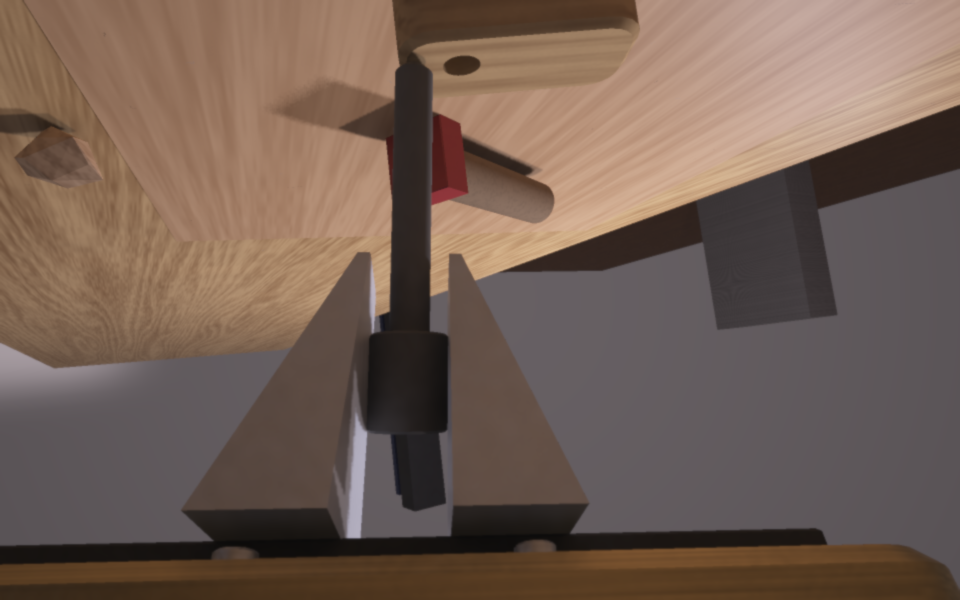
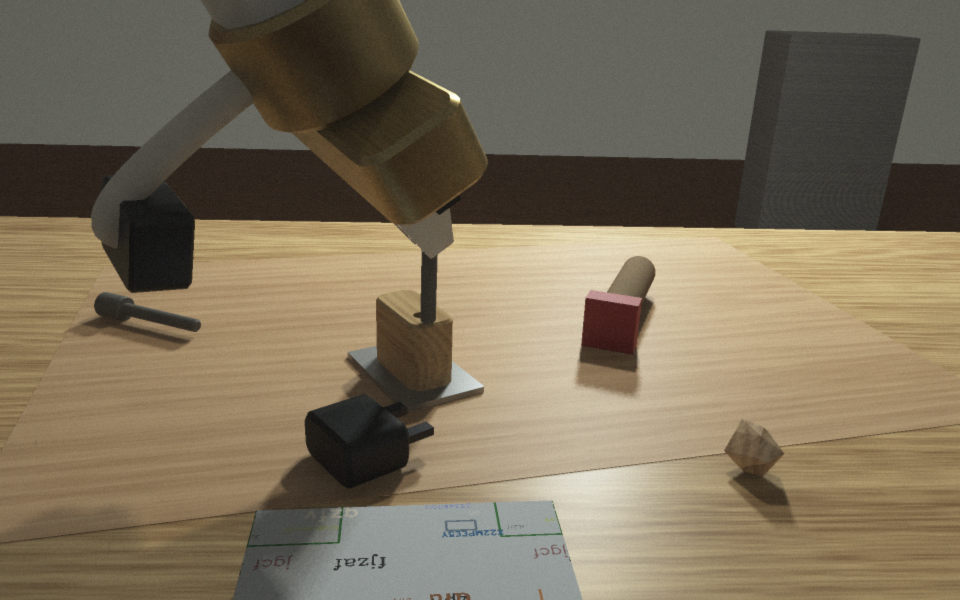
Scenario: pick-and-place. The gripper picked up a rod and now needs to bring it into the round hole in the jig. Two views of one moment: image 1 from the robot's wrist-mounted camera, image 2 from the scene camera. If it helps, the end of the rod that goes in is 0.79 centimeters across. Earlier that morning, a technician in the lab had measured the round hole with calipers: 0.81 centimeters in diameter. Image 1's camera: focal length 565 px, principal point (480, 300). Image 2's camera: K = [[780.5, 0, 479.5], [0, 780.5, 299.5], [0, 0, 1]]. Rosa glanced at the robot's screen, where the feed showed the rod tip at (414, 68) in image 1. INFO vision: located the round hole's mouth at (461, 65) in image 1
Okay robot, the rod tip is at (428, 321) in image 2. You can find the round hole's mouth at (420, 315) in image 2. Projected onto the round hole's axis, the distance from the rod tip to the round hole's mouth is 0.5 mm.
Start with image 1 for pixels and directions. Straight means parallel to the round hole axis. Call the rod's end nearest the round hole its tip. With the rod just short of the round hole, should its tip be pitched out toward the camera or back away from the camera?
Out toward the camera

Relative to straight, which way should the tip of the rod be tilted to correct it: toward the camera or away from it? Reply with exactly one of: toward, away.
toward

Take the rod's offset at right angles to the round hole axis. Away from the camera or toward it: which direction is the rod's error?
Toward the camera.

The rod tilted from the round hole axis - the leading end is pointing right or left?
right
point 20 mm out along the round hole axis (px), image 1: (472, 156)
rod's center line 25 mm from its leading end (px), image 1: (412, 183)
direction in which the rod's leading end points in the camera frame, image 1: [0.00, -0.99, 0.17]
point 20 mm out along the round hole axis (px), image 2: (421, 278)
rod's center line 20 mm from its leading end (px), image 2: (428, 286)
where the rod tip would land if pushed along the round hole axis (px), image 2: (427, 322)
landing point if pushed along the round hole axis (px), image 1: (413, 66)
